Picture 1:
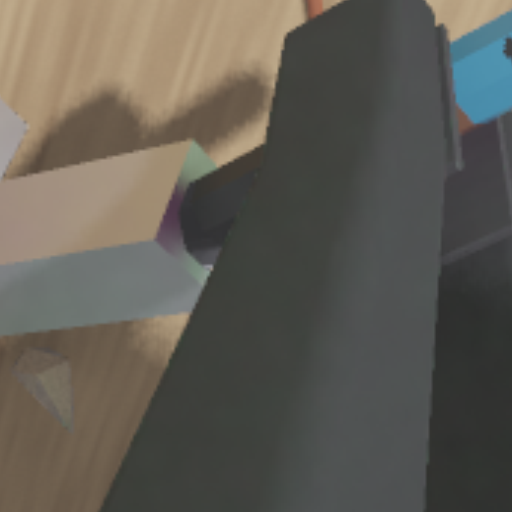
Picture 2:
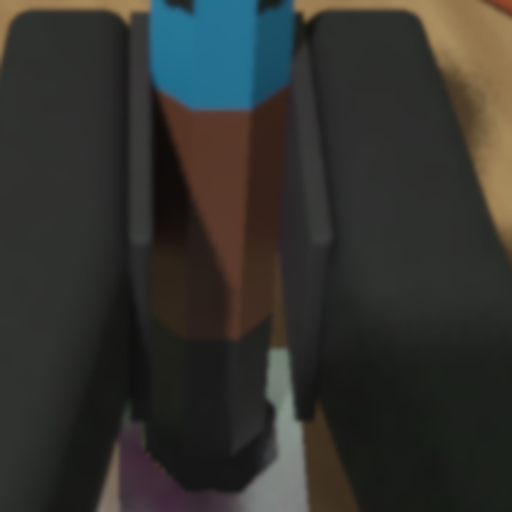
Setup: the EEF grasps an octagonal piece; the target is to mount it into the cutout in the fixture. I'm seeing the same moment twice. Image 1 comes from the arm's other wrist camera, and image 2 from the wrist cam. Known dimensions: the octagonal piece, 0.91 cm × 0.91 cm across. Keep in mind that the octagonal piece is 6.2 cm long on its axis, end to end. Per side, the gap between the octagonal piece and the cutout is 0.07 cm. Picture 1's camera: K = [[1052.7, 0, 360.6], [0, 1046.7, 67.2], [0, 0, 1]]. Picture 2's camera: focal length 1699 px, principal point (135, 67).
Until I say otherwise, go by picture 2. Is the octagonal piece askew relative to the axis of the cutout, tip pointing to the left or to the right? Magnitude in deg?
11.4° right

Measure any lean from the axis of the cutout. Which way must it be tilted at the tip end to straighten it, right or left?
left

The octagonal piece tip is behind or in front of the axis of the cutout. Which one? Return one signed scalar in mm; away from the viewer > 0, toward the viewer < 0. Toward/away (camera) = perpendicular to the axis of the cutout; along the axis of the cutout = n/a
0.6

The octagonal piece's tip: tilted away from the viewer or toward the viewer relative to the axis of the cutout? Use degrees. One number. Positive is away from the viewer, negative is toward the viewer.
-10.6

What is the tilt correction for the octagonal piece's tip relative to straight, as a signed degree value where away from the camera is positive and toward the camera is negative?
+10.6°
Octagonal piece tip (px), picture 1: (218, 213)
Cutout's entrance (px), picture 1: (209, 223)
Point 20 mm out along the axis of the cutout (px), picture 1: (350, 198)
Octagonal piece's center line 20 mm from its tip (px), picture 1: (353, 142)
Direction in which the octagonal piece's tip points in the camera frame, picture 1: [-0.82, 0.45, 0.36]
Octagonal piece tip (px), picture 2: (205, 410)
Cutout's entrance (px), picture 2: (210, 428)
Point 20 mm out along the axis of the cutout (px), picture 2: (257, 301)
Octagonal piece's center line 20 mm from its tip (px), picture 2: (212, 225)
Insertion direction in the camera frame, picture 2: [-0.13, 0.61, 0.78]
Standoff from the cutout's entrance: 1.5 mm
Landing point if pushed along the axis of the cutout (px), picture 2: (202, 418)
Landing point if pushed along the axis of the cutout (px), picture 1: (208, 214)

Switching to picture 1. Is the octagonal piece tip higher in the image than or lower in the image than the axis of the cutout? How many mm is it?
1.0 mm higher

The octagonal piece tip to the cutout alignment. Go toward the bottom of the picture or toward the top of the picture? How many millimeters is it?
1.0 mm down
